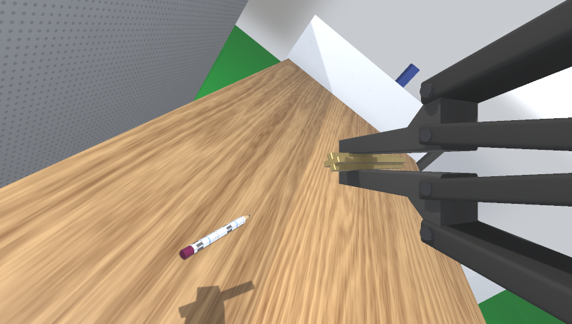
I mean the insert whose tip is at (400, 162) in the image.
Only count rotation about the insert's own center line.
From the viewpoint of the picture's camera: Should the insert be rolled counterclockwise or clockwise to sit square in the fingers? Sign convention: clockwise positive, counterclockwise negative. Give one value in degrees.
17.6
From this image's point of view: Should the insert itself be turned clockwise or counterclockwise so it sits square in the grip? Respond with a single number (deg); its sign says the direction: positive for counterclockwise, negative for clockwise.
-17.6
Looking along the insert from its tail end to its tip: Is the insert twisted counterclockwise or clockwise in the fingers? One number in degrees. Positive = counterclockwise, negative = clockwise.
17.6
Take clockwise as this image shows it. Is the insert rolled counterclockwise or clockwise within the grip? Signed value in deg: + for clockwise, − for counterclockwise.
-17.6
